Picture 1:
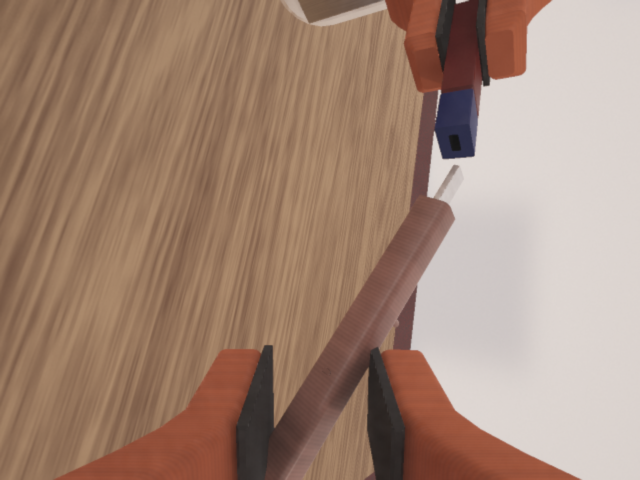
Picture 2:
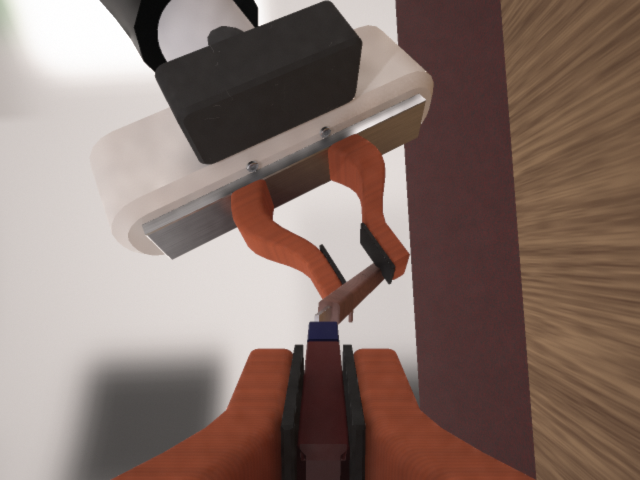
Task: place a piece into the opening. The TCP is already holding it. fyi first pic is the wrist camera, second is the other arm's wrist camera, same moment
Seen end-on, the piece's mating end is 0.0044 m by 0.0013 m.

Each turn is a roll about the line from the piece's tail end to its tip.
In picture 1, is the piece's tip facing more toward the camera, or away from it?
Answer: away
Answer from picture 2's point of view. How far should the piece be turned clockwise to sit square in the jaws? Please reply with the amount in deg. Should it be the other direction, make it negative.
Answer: -34
